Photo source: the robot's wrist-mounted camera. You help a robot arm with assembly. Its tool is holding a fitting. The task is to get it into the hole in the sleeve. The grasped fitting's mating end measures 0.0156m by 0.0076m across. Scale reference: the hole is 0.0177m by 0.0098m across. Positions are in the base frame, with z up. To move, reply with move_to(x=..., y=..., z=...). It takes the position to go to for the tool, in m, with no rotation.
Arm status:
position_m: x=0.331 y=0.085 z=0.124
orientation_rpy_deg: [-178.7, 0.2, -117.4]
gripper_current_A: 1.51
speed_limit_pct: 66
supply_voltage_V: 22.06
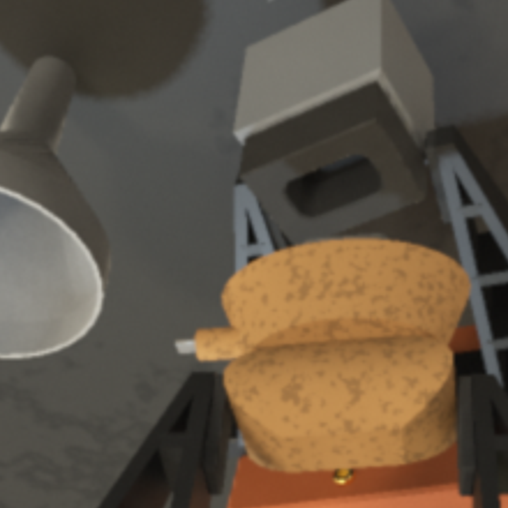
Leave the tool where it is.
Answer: move_to(x=0.331, y=0.085, z=0.124)
